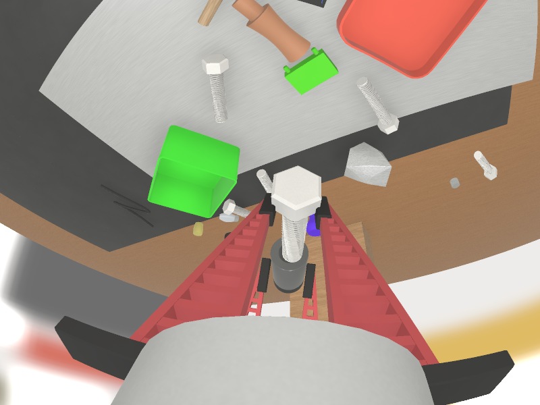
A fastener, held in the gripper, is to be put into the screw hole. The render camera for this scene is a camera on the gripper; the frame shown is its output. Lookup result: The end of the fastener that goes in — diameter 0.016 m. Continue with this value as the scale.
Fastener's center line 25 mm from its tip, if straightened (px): (293, 239)
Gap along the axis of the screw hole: 0 mm

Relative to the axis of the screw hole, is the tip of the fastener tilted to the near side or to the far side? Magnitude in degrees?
0 deg
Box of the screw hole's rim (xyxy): [278, 242, 300, 263]
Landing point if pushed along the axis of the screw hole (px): (292, 253)
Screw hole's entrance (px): (289, 252)
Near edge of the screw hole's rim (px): (289, 263)
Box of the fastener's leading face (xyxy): [283, 245, 301, 262]
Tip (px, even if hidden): (292, 253)
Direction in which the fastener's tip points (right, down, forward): [0.05, 0.55, 0.83]
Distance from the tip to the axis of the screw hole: 2 mm
